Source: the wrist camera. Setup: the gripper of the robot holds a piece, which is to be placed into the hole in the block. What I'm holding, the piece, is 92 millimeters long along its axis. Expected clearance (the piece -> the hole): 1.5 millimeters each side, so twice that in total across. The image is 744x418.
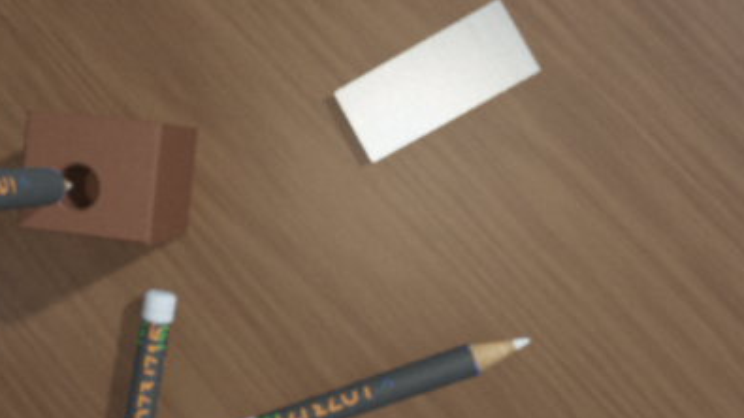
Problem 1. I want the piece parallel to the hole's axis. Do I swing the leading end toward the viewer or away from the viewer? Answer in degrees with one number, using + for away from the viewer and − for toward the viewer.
0

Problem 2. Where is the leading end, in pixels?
(69, 185)

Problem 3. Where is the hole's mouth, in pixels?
(75, 187)

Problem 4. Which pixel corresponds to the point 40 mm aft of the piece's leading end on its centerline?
(8, 189)

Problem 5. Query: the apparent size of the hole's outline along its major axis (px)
46 px

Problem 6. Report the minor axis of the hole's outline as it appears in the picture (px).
43 px

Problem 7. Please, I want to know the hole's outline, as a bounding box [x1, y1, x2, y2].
[54, 164, 97, 210]

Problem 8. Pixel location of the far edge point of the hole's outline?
(54, 189)

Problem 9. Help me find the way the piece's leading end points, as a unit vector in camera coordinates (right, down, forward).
[0.26, -0.06, 0.96]

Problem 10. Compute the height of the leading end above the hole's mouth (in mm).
5.2 mm

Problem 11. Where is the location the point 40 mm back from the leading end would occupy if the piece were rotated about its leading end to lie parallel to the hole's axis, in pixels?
(8, 189)

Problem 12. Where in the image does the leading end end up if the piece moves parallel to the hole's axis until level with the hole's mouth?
(75, 185)
